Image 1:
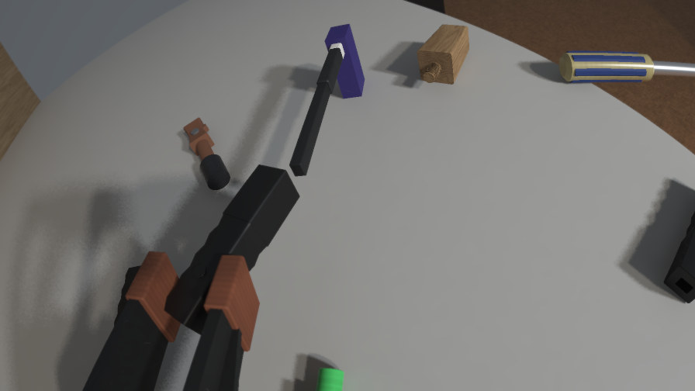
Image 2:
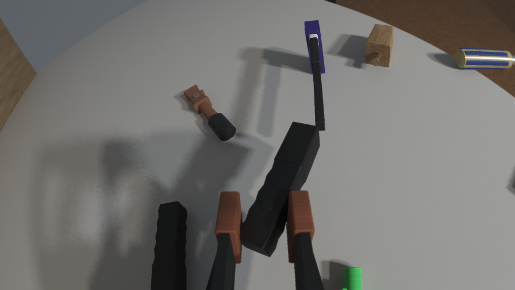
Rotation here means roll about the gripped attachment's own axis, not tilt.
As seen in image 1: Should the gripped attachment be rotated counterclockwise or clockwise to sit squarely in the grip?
Clockwise
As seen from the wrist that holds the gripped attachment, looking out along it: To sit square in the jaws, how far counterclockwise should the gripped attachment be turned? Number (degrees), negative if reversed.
-13
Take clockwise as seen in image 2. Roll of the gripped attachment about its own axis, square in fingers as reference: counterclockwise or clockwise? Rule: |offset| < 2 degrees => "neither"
Counterclockwise
